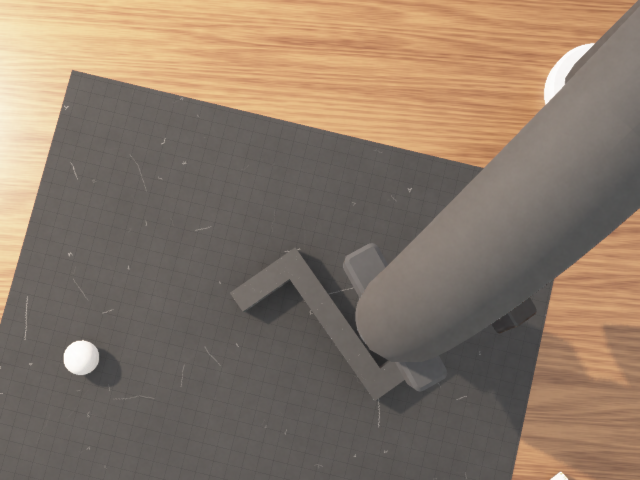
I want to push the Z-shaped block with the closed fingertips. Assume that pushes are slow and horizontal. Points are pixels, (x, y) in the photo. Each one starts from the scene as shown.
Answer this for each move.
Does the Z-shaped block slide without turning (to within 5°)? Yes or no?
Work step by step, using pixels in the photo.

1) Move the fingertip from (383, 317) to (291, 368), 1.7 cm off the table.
Center of mass: (334, 323)
Looking along the push, its line passes 1.6 cm left of the center of mass.
Pushing on the left turns it clockwise.
Answer: No

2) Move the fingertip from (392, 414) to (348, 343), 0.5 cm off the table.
Center of mass: (334, 323)
Looking along the push, its line passes 0.1 cm right of the center of mass.
That leaves almost no lever to turn it.
Answer: Yes

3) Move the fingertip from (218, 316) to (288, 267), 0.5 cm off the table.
Center of mass: (334, 323)
Looking along the push, its line passes 6.7 cm left of the center of mass.
Pushing on the left turns it clockwise.
Answer: No

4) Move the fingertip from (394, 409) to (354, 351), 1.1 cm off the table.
Center of mass: (334, 323)
The line of the push goes through the center of mass.
That leaves almost no lever to turn it.
Answer: Yes

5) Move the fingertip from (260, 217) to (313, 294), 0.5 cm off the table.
Center of mass: (334, 323)
The line of the push goes through the center of mass.
That leaves almost no lever to turn it.
Answer: Yes

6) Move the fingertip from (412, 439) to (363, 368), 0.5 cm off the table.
Center of mass: (334, 323)
Looking along the push, its line passes 0.2 cm left of the center of mass.
That leaves almost no lever to turn it.
Answer: Yes
